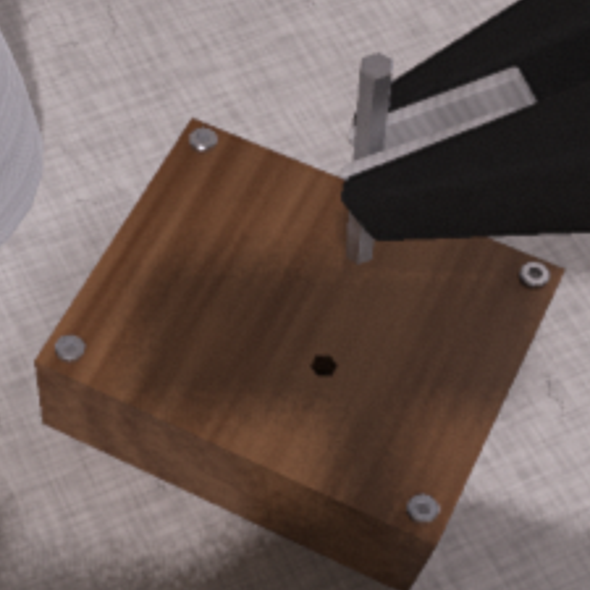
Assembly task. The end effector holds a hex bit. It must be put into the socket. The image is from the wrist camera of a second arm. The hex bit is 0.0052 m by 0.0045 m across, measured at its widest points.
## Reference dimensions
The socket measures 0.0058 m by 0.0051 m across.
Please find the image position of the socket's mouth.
(323, 365)
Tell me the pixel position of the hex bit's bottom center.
(359, 253)
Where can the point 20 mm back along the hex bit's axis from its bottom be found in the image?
(366, 175)
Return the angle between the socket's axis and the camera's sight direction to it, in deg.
33.1
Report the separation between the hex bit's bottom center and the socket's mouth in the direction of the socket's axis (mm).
38.3
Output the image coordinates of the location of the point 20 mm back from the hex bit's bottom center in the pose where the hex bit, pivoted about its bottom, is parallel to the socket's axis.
(382, 175)
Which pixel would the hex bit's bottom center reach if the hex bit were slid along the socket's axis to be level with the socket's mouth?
(325, 369)
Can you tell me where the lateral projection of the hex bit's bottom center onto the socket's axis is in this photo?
(357, 248)
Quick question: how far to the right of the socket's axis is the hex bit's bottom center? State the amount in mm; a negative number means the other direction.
0.5
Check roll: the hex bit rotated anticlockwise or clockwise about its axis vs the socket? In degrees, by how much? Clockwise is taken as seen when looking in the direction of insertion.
Can't tell exactly from this view: probably between 8.0° clockwise and 20.0° anticlockwise. I'd look again from closer, or from another side.
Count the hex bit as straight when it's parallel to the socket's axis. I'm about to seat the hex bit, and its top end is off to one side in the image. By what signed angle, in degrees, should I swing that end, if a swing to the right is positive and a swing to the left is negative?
6.8°
